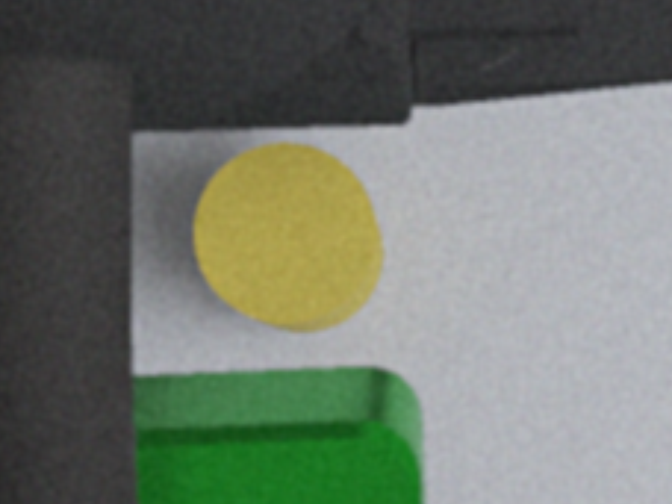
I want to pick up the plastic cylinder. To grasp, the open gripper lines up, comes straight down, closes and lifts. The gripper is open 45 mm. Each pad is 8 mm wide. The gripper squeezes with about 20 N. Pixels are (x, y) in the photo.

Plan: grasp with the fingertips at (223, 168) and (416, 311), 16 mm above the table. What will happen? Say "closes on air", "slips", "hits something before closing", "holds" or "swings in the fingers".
holds
